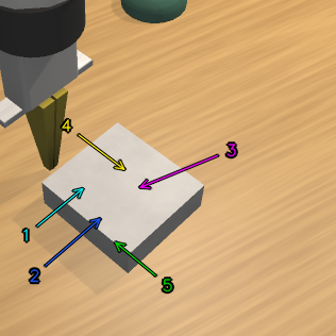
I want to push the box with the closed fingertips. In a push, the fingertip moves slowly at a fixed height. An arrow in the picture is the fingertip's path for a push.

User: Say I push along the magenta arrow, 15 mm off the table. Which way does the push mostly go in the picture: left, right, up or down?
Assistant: left

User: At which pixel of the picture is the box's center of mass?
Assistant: (122, 194)

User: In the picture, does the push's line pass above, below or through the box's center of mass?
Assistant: Through it

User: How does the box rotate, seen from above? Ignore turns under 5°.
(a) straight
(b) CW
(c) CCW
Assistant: a
